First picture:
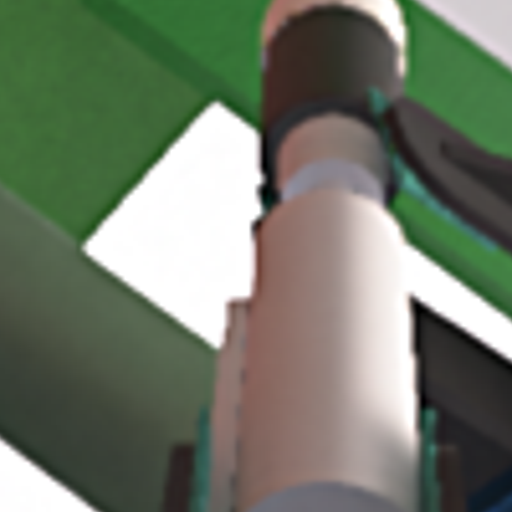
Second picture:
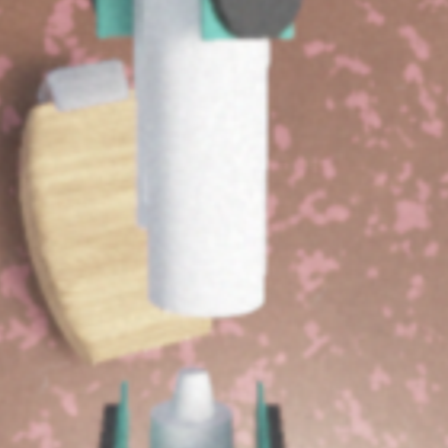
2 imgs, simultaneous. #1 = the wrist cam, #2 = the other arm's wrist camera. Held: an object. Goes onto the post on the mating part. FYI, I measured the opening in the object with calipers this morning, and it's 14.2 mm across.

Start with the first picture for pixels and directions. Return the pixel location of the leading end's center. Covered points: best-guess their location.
[327, 253]

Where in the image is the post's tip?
[332, 231]

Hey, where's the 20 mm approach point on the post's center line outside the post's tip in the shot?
[332, 329]

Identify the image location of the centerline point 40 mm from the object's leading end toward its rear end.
[326, 486]

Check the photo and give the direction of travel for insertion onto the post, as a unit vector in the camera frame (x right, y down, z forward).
[0.01, -0.49, 0.87]

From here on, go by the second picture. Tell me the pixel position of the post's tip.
[191, 371]

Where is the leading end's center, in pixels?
[205, 300]

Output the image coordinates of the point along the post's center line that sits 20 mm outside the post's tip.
[191, 239]

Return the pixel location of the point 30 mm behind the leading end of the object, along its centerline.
[205, 95]

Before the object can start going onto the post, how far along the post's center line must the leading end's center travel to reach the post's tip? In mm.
10.1 mm

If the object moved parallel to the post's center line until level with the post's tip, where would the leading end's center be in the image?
[204, 365]

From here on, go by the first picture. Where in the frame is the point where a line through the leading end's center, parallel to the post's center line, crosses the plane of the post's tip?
[328, 207]

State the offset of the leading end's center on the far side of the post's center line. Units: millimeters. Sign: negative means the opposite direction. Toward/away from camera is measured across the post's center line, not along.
-3.3

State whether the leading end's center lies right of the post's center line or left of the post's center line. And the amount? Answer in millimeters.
left, 0.5 mm

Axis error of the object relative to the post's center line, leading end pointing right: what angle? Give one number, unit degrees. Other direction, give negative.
0

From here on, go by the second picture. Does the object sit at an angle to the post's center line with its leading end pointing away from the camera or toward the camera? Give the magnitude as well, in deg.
0 degrees
